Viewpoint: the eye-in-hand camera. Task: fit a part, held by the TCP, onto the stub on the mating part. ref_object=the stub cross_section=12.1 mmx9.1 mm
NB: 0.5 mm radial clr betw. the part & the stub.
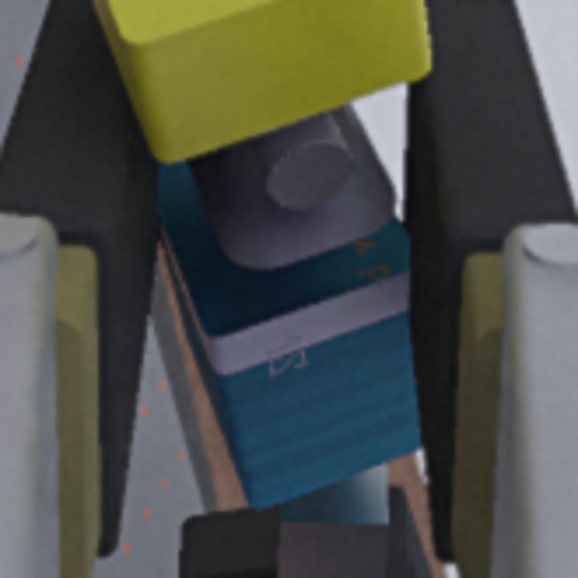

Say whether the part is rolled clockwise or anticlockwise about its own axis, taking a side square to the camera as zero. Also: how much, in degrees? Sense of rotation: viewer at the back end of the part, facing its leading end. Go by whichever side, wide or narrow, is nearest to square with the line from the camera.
9 deg anticlockwise
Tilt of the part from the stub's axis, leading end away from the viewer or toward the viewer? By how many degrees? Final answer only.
6 deg away
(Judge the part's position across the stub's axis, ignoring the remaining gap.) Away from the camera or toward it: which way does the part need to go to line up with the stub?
toward
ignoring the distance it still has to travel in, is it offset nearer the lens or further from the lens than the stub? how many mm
further from the lens, 1 mm
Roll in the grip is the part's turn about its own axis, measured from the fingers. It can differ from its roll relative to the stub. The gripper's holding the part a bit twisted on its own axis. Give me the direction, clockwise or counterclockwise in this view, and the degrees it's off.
Counterclockwise, 19°
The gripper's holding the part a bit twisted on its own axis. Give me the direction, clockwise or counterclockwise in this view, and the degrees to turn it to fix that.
Clockwise, 19°
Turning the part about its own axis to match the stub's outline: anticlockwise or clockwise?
Clockwise
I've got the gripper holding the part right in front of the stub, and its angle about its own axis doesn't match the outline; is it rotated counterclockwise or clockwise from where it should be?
It's rotated 19° counterclockwise from where it should be.
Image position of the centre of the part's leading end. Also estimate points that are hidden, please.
(310, 383)
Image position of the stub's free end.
(333, 464)
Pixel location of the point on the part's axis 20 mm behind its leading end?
(277, 226)
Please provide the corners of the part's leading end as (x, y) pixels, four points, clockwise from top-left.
(182, 328), (362, 264), (448, 442), (251, 515)
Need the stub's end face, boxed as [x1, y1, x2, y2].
[279, 407, 388, 523]
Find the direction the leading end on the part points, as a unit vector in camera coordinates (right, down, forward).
[0.14, 0.77, 0.62]
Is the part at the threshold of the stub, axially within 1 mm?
No
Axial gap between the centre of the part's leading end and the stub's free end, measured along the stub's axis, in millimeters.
9 mm
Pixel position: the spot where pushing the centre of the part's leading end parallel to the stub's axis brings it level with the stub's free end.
(308, 456)
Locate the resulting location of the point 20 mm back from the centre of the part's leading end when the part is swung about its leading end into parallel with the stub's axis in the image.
(315, 206)
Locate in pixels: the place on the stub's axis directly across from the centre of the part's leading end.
(336, 390)
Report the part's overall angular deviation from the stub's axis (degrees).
10
